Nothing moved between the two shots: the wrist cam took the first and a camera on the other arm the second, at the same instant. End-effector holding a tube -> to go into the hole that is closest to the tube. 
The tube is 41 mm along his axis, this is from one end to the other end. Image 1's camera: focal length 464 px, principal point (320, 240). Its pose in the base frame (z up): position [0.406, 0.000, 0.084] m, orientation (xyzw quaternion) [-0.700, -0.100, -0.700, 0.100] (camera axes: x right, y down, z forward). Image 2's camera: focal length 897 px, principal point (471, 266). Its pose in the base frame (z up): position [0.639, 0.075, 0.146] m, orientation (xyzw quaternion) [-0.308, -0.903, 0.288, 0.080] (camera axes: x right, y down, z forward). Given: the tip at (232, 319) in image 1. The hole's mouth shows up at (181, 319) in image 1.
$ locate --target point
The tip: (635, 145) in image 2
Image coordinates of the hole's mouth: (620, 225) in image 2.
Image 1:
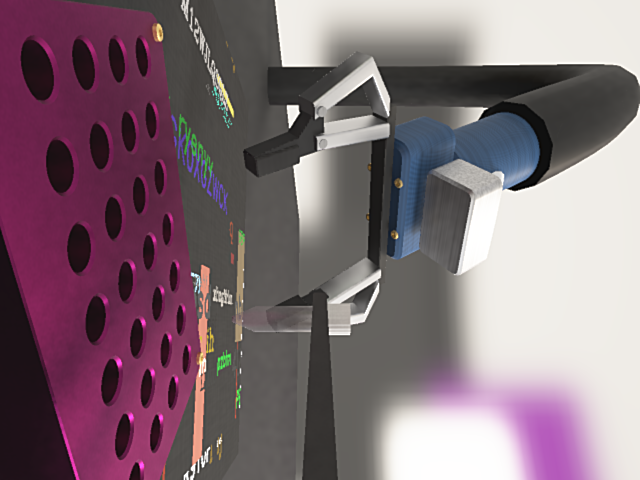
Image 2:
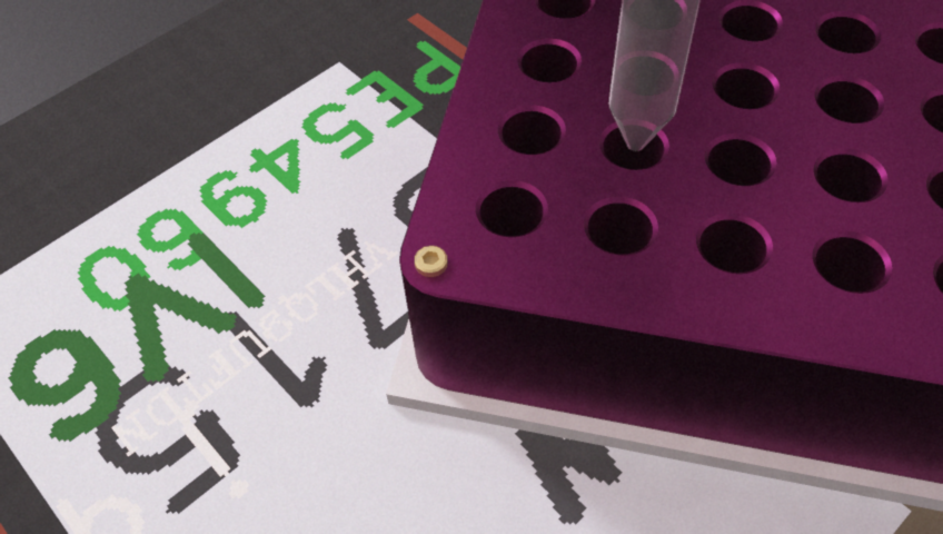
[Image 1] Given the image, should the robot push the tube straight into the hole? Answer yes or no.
Yes. It's lined up and straight, so slide it straight in.
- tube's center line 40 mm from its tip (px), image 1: (345, 319)
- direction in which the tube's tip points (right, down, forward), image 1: [-1.00, 0.00, 0.00]
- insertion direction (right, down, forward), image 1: [-1.00, 0.00, 0.00]
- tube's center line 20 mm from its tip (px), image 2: (655, 31)
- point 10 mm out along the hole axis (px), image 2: (627, 183)
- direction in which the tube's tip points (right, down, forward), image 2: [0.03, 0.57, 0.82]
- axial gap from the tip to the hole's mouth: 18.2 mm
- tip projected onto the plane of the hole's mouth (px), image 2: (621, 225)
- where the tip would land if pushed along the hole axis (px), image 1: (181, 319)
